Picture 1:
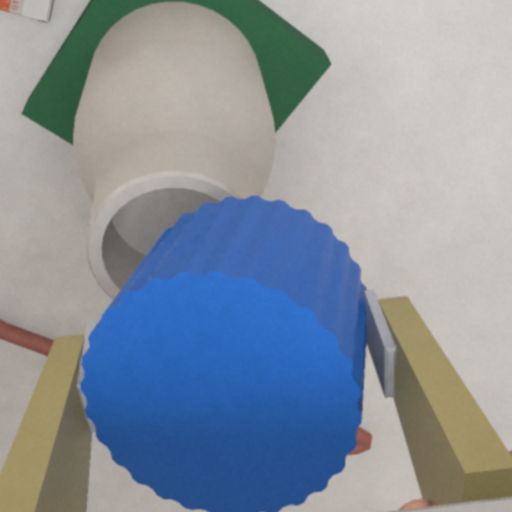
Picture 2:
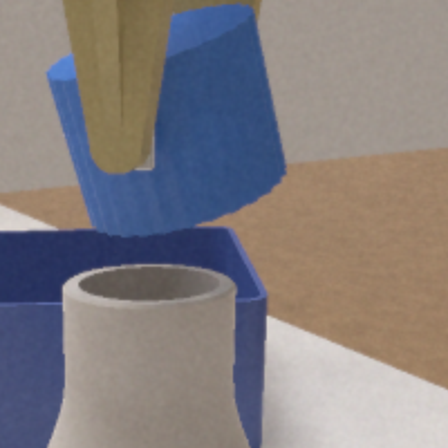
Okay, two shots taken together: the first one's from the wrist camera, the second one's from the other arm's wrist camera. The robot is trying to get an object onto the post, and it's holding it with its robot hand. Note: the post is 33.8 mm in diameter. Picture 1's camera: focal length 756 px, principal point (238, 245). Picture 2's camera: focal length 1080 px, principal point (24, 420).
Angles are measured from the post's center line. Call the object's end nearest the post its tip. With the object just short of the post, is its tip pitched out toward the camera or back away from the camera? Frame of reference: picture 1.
Back away from the camera
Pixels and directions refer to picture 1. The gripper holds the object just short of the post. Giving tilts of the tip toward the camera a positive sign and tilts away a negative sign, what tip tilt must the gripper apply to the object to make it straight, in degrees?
+10°
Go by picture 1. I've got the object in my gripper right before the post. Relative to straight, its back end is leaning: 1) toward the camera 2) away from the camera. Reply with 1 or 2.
1
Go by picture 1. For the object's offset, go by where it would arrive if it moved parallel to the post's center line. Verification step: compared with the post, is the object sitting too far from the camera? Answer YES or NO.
YES
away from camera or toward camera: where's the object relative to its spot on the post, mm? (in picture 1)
away from camera, 2.0 mm
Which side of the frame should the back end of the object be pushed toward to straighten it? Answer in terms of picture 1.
Right
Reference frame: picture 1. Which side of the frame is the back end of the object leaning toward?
Left
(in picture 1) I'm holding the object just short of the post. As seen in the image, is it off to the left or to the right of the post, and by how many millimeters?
To the right, 13.6 mm
